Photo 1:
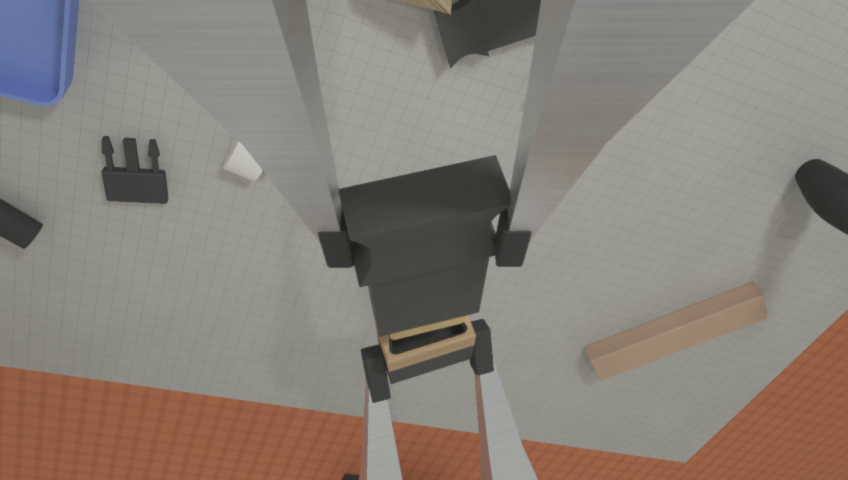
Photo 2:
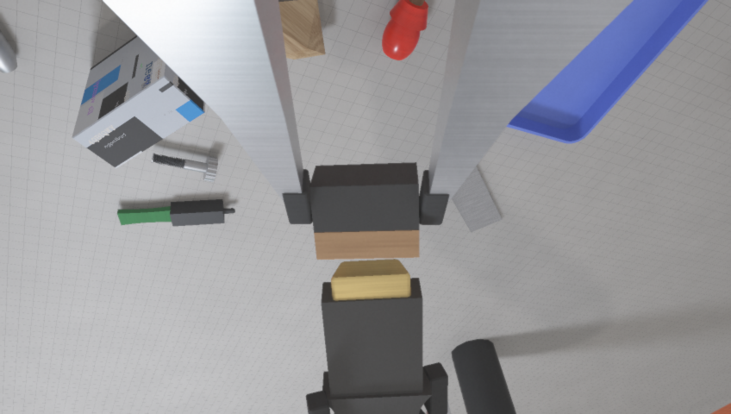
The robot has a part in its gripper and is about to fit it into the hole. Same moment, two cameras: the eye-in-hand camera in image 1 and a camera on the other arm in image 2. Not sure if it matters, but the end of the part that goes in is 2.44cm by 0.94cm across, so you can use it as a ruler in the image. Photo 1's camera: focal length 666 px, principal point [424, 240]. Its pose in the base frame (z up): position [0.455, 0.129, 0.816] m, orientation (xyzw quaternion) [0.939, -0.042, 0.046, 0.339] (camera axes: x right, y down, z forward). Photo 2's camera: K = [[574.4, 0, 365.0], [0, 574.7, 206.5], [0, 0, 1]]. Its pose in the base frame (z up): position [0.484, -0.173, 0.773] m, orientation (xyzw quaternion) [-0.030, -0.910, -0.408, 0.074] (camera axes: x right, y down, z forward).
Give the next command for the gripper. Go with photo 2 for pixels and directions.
Roll the part 3° anticlockwise, as seen from its tail end. Then guide it straight in.
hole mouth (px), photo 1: [424, 328]
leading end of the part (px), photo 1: [424, 318]
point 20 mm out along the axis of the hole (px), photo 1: [424, 303]
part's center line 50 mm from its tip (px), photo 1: [425, 243]
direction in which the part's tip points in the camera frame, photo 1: [0.00, 0.49, 0.87]
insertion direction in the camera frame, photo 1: [0.00, 0.48, 0.88]
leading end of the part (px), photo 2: [370, 267]
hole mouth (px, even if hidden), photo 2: [368, 246]
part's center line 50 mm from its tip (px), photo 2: [376, 387]
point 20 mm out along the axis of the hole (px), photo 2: [371, 299]
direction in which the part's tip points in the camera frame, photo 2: [-0.05, -0.89, -0.46]
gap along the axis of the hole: 7.9 mm
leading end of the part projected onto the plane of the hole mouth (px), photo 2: [368, 245]
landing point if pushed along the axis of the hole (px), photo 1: [424, 327]
